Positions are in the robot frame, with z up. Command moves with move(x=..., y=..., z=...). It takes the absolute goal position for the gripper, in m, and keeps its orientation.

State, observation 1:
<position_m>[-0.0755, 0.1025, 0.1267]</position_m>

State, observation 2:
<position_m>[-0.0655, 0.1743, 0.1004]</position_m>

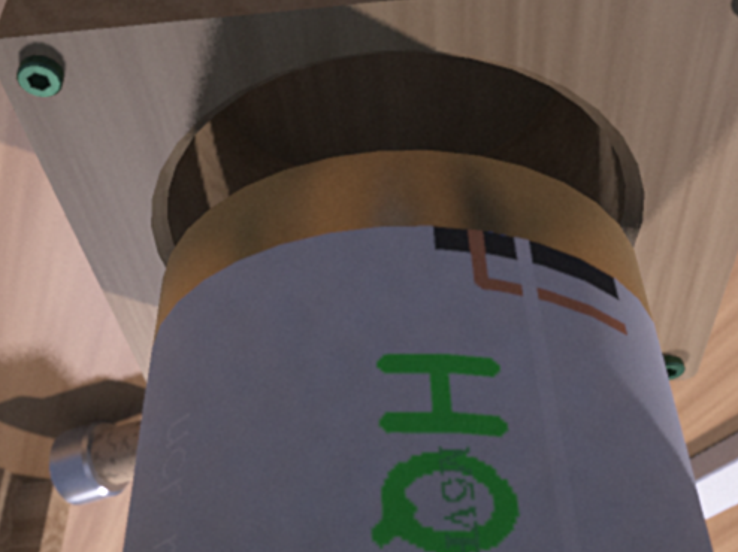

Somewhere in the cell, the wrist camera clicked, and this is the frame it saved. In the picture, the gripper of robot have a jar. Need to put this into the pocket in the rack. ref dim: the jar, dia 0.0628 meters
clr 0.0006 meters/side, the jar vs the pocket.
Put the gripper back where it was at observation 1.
move(x=-0.0755, y=0.1025, z=0.1267)
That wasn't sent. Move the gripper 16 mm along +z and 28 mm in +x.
move(x=-0.0375, y=0.1743, z=0.1164)
